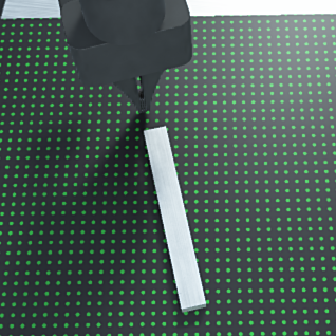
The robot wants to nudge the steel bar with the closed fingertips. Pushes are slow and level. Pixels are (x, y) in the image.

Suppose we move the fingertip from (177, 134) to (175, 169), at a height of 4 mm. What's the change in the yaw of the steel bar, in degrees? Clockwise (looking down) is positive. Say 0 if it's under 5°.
0
